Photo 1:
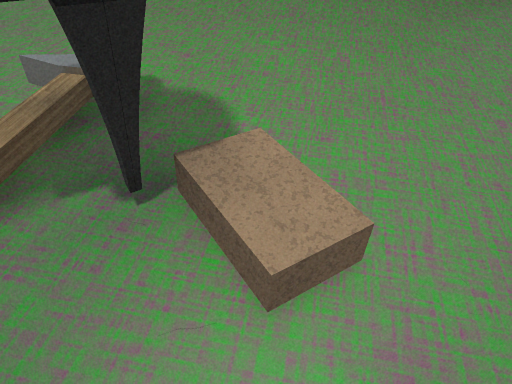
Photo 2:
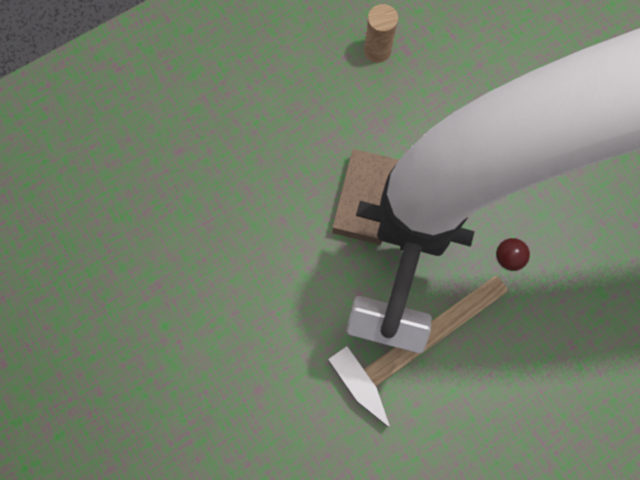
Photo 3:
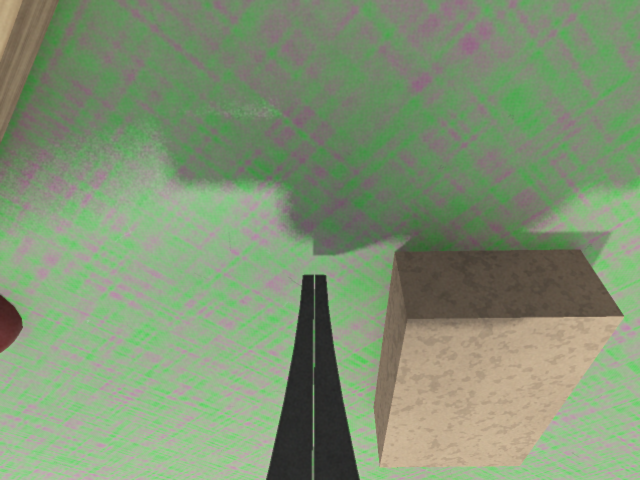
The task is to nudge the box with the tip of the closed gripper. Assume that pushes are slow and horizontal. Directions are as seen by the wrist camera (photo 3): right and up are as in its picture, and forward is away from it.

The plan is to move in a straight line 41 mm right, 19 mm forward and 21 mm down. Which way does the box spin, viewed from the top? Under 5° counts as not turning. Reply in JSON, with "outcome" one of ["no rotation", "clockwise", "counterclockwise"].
{"outcome": "clockwise"}

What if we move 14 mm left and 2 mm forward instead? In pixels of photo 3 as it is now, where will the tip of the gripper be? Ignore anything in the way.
(260, 281)

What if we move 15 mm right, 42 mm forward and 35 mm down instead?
(358, 370)
